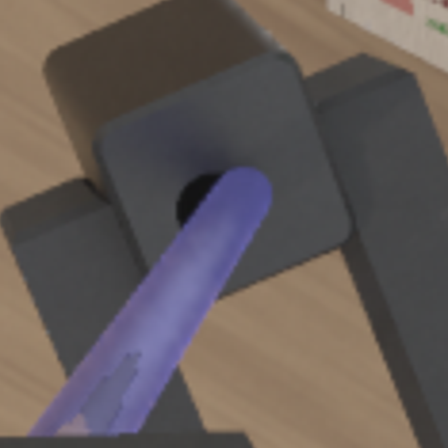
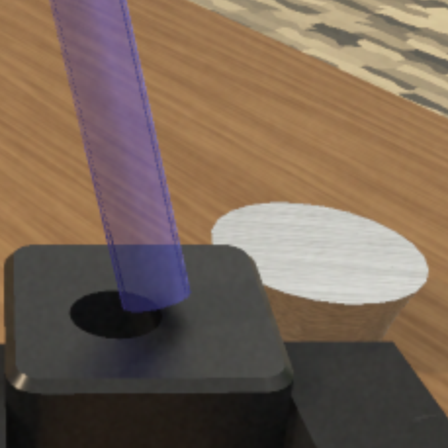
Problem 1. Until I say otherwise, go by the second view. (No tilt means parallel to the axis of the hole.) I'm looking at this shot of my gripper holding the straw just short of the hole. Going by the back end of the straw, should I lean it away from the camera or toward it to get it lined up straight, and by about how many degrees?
Toward the camera, 14°

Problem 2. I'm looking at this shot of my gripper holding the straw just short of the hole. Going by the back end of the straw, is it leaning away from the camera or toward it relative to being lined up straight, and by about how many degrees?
Away from the camera, 14°

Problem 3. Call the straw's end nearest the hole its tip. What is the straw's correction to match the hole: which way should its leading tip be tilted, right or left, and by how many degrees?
Left, 16 degrees

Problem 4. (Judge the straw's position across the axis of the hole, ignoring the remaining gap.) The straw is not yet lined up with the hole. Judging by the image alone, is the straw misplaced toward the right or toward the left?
Toward the right

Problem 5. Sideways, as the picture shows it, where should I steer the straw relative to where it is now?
Further left

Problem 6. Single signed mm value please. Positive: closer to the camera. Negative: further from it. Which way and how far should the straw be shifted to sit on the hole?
0.8

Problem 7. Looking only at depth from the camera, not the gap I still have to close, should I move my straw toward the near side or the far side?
Toward the near side.
